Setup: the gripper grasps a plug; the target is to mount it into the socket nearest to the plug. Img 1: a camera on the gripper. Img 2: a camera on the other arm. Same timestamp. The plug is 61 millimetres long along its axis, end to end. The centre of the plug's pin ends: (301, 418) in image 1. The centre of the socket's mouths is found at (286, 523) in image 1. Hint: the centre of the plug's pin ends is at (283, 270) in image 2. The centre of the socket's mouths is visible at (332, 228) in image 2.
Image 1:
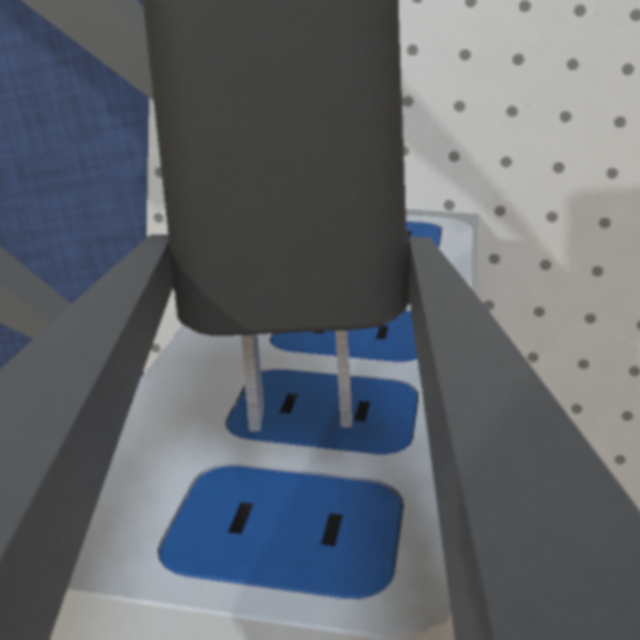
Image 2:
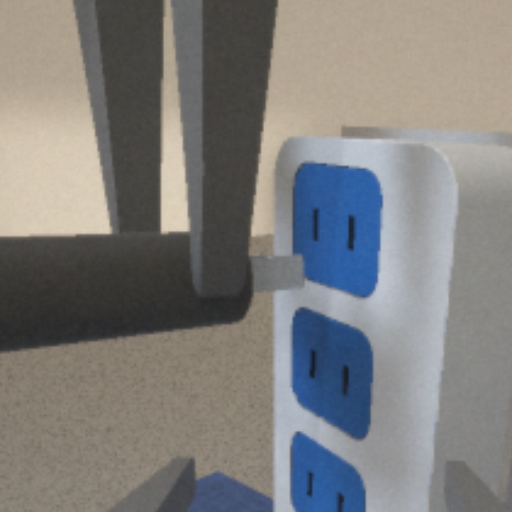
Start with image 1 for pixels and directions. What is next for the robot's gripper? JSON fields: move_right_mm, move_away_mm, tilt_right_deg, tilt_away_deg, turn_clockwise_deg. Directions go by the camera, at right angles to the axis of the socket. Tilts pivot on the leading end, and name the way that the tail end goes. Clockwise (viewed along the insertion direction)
{"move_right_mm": -1.9, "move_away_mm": -7.6, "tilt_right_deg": 4, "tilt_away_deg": 1, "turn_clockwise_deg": 9}
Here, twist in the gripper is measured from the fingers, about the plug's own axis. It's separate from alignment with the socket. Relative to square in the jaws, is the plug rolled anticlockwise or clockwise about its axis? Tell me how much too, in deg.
0°
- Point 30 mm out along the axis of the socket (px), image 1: (288, 319)
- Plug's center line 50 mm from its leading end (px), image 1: (276, 69)
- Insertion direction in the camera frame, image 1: [-0.02, 0.97, 0.23]
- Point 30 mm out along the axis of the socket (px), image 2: (197, 236)
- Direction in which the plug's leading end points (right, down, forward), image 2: [0.75, -0.17, 0.63]
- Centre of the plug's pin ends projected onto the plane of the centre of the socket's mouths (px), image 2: (330, 266)
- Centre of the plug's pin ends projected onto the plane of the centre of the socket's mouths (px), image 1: (300, 489)
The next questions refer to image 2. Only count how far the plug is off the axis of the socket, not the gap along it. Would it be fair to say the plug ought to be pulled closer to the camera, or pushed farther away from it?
pulled
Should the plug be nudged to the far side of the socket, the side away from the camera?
No
